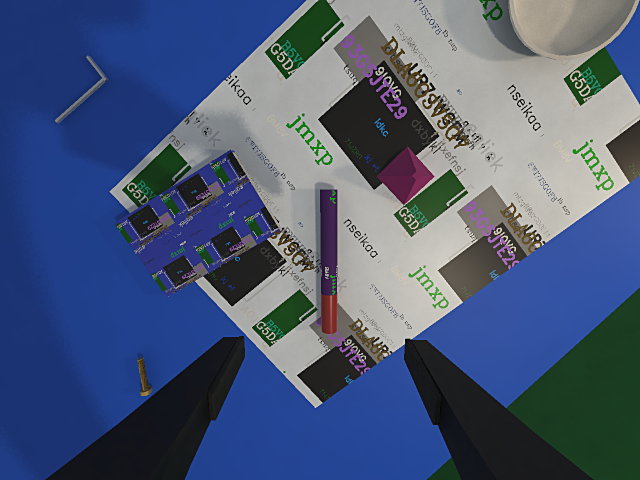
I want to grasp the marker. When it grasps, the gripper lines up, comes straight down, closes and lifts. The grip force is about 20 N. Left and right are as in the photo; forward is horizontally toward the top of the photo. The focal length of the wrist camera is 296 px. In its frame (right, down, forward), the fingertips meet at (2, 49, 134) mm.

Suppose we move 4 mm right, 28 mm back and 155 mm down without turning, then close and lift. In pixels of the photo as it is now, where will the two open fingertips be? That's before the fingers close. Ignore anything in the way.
(292, 286) and (365, 286)

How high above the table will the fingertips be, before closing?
8 mm

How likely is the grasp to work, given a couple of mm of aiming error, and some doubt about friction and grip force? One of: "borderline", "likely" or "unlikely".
likely
